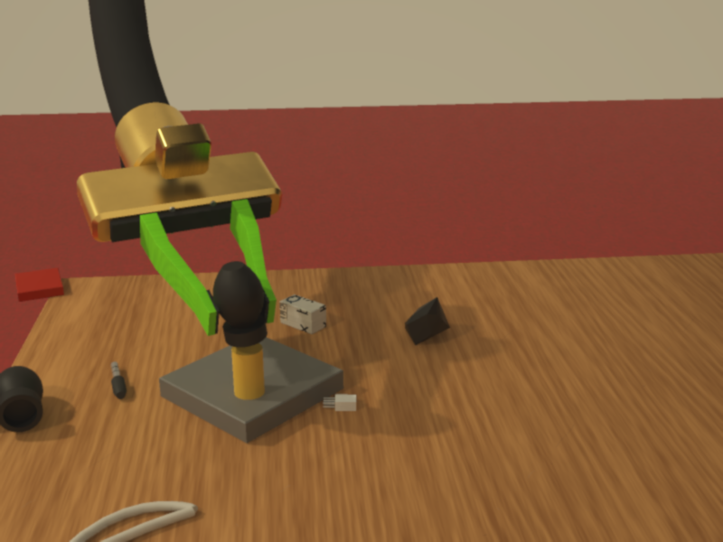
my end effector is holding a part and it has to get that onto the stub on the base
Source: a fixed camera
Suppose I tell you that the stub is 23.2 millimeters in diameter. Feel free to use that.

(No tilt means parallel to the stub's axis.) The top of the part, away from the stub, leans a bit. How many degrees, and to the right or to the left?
6.5° to the left
